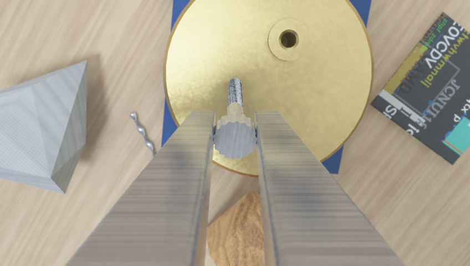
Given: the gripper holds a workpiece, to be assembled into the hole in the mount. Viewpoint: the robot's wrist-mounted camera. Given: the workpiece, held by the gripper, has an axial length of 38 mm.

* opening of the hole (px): [288, 39]
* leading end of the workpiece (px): [235, 84]
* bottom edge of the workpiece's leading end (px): [235, 90]
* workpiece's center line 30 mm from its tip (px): [235, 126]
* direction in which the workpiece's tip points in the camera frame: [0.00, -0.52, 0.85]
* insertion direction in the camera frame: [0.00, -0.21, 0.98]
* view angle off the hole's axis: 9°
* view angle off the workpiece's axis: 24°
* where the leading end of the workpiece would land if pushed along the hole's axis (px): [235, 83]

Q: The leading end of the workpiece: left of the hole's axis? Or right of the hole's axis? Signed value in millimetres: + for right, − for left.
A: -19.6

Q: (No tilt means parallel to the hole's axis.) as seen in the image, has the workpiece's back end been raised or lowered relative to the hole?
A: it's been lowered.

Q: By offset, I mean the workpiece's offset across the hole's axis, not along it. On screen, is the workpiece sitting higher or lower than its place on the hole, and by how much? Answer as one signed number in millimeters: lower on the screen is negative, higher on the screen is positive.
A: -15.6 mm

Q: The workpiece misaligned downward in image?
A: Yes
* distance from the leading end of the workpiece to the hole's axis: 25.0 mm
